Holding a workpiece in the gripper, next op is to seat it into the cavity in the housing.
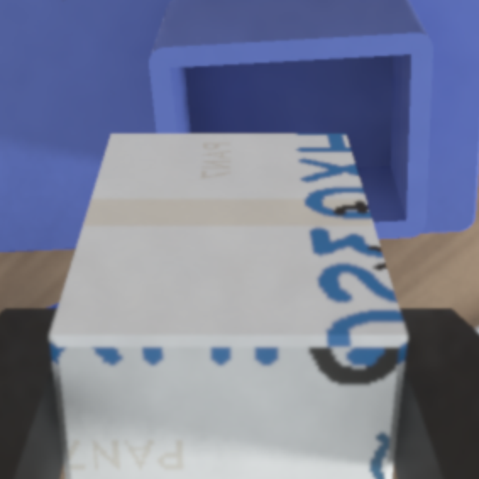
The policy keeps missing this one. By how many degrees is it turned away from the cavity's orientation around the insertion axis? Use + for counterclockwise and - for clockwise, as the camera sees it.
-4°
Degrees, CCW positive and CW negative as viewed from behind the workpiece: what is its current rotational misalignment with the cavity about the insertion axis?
-4°
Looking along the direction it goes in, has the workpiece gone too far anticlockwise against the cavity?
No
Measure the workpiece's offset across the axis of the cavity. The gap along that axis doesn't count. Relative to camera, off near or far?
Near
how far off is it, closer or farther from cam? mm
closer, 1.1 mm
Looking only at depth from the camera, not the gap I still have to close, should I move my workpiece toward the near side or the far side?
Toward the far side.
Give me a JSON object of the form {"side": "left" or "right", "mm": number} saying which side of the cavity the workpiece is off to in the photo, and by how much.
{"side": "left", "mm": 9.4}
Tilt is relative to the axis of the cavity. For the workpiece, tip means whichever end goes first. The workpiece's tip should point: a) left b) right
b
